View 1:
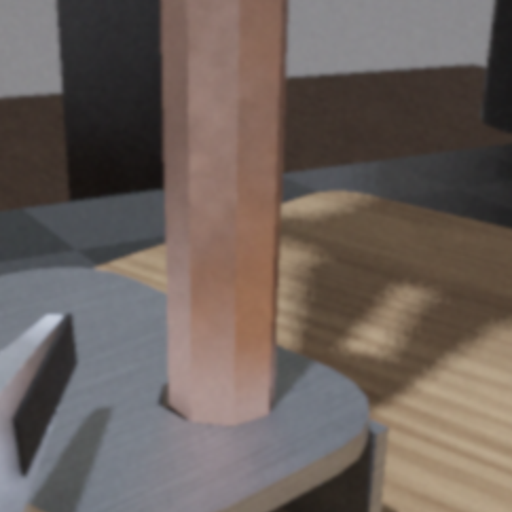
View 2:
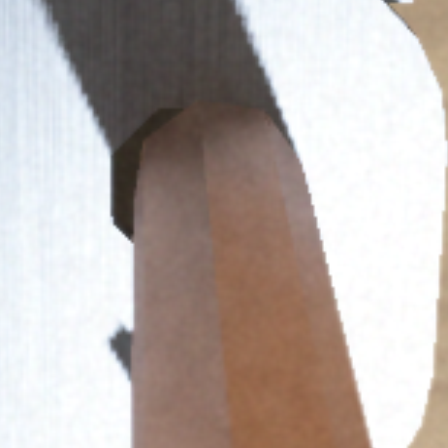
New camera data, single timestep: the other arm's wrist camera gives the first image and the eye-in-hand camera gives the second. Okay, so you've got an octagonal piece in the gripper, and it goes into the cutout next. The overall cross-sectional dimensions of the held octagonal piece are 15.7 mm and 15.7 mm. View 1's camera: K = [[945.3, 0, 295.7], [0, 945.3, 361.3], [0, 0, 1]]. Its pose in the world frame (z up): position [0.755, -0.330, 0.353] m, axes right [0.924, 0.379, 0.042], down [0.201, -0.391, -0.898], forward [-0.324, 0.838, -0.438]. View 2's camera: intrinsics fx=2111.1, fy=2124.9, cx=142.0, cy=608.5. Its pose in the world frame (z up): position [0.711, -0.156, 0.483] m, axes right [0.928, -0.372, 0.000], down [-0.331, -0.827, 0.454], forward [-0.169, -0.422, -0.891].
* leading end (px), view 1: (222,399)
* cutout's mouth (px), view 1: (209,395)
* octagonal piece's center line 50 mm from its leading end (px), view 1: (225,73)
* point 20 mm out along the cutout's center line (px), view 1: (210,278)
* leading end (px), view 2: (217,184)
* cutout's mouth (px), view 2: (192,189)
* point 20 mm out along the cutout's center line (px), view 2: (197,252)
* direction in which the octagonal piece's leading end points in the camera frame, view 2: [0.00, -0.45, 0.89]
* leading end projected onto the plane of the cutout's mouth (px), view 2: (217,184)
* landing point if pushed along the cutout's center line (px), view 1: (222,400)

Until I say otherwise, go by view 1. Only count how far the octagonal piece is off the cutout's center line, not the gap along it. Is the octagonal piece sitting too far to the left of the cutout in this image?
No

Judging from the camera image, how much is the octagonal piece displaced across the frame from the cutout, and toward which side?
2 mm toward the right

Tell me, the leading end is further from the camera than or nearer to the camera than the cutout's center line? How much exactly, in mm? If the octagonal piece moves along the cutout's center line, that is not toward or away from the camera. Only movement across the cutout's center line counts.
nearer, 1 mm

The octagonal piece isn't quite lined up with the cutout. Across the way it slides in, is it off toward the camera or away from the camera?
toward
